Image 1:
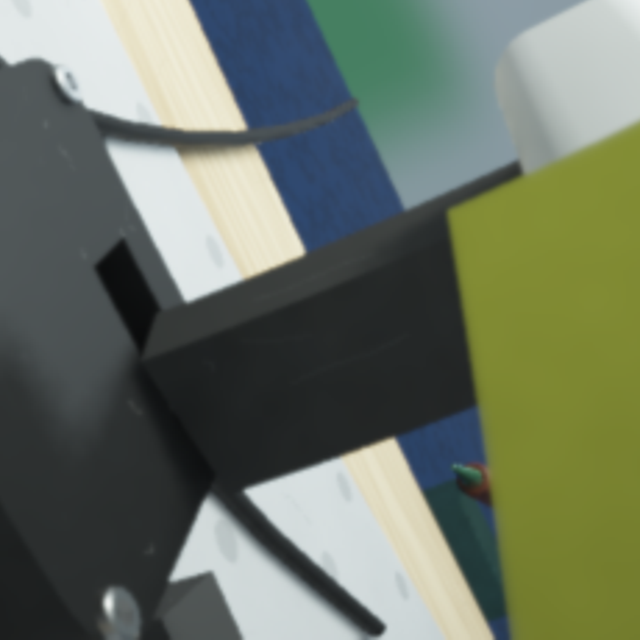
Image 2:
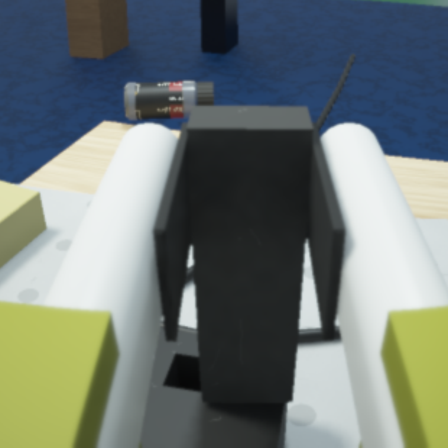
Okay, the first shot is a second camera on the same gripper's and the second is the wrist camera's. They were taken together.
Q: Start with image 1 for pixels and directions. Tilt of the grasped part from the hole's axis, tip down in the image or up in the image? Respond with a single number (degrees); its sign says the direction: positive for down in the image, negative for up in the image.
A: 0
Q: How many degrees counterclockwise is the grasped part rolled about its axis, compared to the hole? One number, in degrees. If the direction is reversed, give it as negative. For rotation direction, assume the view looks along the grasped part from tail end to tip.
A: +10
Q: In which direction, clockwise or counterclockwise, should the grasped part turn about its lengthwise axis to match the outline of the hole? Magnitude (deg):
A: clockwise, 10 degrees
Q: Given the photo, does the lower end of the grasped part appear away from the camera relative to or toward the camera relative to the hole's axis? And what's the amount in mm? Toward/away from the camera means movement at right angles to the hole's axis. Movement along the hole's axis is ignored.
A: toward, 0.2 mm
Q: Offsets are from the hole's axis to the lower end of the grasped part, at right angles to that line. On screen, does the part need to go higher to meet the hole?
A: Yes
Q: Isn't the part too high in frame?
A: No
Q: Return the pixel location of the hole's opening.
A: [151, 331]
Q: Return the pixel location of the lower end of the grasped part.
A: [193, 404]
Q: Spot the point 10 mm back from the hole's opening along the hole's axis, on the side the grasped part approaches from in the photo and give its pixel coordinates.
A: [215, 306]
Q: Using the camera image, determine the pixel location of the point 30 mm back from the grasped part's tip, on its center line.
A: [399, 326]
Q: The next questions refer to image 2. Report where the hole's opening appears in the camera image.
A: [211, 375]
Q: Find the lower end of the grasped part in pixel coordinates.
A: [247, 386]
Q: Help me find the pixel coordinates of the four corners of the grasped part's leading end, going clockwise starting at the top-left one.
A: [204, 369], [290, 370], [292, 402], [202, 402]
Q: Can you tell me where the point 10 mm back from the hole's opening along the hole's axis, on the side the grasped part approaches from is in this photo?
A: [210, 352]
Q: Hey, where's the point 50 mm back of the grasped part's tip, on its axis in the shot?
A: [248, 239]
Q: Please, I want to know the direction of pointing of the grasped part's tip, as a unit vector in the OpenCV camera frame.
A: [-0.01, 0.94, 0.33]
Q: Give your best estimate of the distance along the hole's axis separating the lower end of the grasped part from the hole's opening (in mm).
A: 1.8 mm
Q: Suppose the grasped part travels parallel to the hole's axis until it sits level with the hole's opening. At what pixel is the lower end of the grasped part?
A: [247, 390]
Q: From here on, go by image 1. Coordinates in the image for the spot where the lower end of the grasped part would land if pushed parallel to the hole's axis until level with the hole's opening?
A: [181, 408]
